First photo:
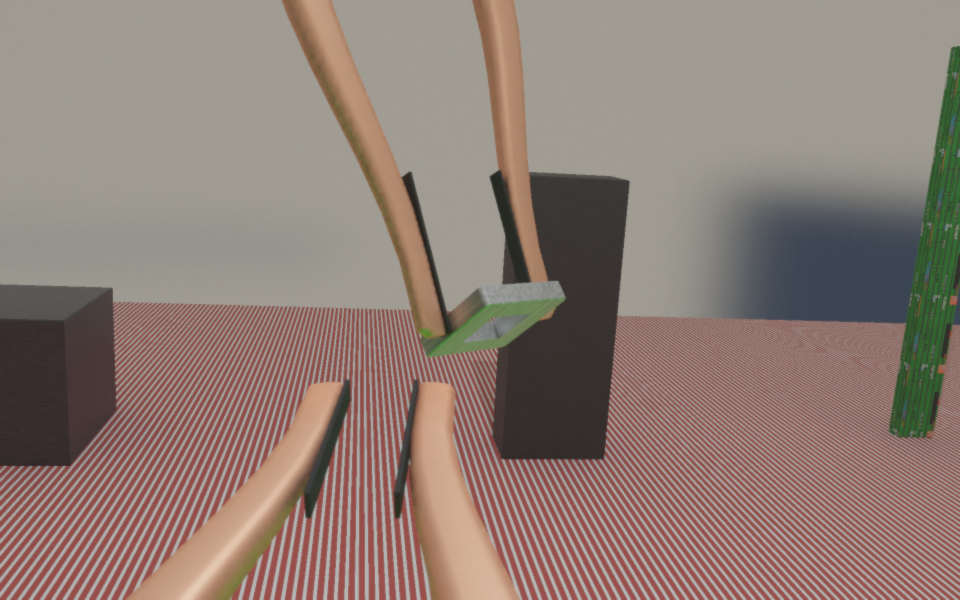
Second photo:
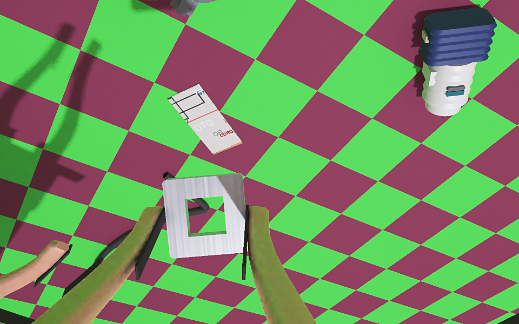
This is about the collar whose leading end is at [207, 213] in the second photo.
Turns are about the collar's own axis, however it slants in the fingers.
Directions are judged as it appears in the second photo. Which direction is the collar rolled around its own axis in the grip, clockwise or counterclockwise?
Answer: counterclockwise

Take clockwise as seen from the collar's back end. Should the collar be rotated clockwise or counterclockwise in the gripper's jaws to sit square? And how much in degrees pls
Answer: 5 degrees clockwise

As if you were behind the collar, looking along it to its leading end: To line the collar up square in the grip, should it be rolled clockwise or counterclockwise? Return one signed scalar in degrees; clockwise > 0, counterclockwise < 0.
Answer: 5
